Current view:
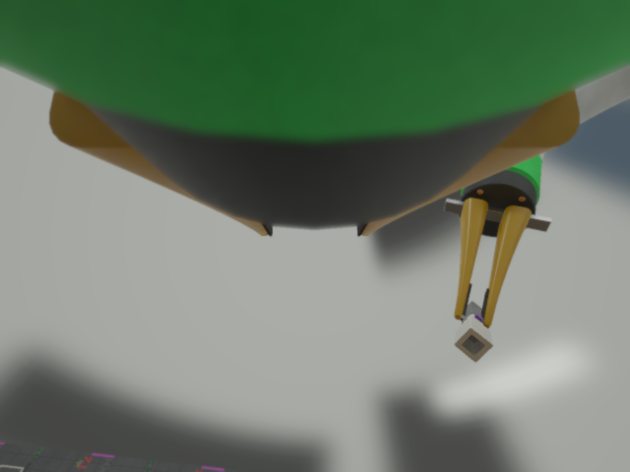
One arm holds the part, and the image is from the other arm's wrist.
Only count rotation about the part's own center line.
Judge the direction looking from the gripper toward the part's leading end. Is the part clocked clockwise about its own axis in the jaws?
No
